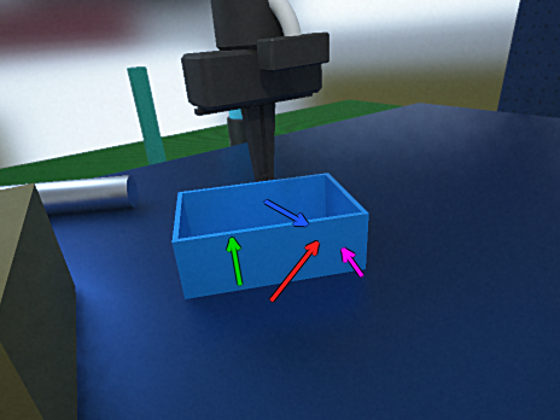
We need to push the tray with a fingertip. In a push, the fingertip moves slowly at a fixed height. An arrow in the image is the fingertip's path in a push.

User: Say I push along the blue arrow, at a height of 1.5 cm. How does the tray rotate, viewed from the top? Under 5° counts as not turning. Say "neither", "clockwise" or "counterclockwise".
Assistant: clockwise
